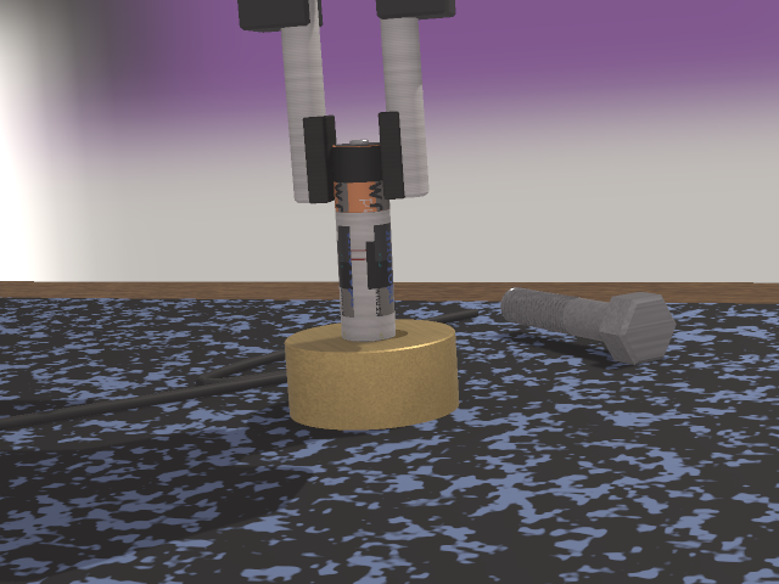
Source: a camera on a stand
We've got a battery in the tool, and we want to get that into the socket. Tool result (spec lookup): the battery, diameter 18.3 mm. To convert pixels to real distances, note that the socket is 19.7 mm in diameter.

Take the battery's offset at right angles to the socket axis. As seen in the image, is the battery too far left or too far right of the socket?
Too far left
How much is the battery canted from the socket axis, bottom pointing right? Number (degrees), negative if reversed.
-0.9
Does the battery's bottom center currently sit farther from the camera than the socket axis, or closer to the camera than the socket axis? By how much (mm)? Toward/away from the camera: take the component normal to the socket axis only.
Unclear from this view: probably between 5.0 mm closer and 5.0 mm farther. A closer look or another angle would help.
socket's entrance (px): (379, 334)
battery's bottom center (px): (368, 336)
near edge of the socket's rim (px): (379, 340)
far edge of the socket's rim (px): (378, 329)
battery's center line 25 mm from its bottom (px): (365, 263)
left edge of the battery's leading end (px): (341, 337)
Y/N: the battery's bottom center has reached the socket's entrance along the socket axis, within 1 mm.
yes
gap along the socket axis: 0.3 mm
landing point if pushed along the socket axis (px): (368, 337)
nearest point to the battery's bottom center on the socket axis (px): (379, 333)
